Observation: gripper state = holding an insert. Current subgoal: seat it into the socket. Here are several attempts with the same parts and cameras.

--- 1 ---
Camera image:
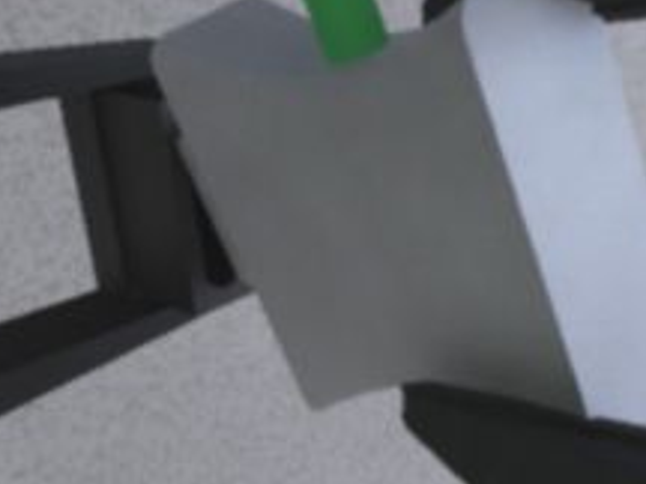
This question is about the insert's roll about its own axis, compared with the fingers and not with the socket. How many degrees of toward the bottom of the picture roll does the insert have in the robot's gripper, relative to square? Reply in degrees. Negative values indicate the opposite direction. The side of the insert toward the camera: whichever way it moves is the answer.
31

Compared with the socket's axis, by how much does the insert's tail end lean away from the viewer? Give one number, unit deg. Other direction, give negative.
-3

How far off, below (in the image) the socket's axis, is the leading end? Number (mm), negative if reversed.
0.1

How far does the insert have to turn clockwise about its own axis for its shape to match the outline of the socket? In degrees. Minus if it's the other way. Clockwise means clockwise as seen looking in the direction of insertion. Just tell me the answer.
12

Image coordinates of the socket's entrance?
(212, 202)

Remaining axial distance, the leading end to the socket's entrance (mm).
2.0 mm

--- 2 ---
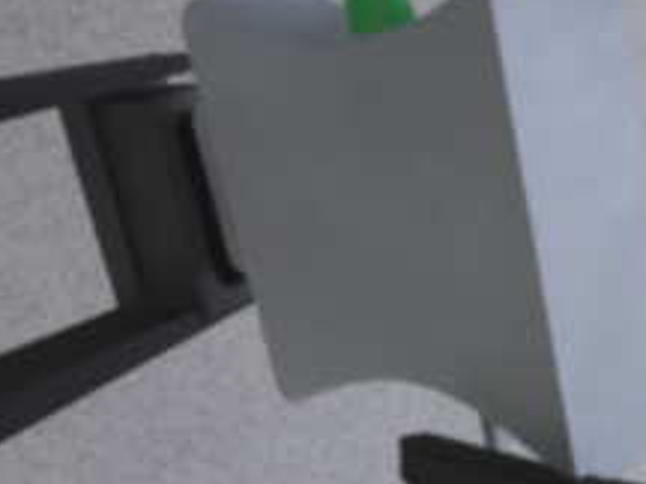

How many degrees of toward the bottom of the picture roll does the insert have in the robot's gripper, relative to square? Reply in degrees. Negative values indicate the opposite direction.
22

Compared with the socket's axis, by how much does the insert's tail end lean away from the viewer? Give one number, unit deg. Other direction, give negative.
2

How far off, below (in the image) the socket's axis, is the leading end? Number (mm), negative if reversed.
-2.0

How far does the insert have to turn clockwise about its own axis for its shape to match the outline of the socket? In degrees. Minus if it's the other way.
1

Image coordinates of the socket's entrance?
(213, 200)

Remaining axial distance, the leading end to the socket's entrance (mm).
2.5 mm

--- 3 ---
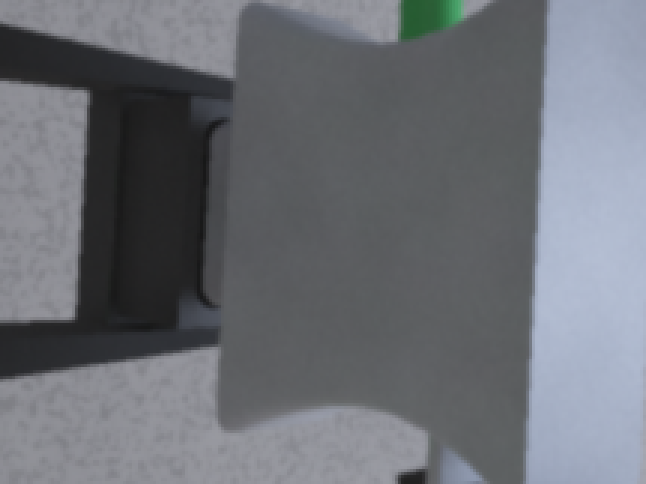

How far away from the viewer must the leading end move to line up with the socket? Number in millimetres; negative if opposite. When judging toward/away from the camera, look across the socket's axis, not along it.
0.0

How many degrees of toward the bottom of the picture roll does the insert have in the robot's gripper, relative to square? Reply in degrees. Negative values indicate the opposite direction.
0

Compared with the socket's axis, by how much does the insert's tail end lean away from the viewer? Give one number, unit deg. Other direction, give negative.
0

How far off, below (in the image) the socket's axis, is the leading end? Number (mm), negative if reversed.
0.1

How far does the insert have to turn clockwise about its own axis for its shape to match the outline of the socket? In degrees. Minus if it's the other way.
0

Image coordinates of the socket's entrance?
(219, 212)

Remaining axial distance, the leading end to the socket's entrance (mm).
0.2 mm

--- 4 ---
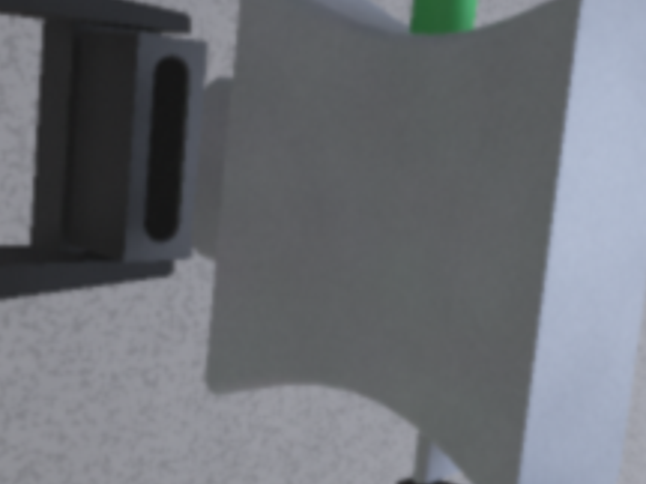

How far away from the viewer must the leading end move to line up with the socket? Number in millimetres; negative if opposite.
-2.3

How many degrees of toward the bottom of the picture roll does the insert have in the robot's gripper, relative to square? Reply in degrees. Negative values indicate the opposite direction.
4

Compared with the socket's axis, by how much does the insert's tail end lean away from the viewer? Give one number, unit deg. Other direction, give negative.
4

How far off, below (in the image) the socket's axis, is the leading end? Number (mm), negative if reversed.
1.4

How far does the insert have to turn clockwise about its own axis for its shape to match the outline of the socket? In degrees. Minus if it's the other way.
1

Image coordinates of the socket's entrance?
(166, 149)

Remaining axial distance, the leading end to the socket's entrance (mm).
7.9 mm

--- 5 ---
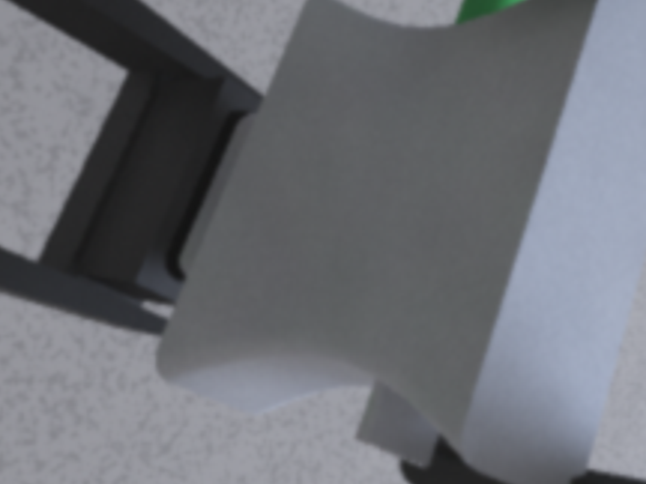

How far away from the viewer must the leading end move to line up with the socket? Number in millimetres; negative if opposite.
0.0

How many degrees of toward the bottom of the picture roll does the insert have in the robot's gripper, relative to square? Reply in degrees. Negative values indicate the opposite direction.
-23

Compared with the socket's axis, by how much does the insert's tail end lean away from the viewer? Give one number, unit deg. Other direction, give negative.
0

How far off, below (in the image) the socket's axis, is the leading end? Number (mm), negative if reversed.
0.3

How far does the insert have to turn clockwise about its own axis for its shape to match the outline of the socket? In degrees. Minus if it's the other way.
0

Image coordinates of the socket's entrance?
(212, 192)

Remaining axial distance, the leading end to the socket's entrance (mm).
2.1 mm
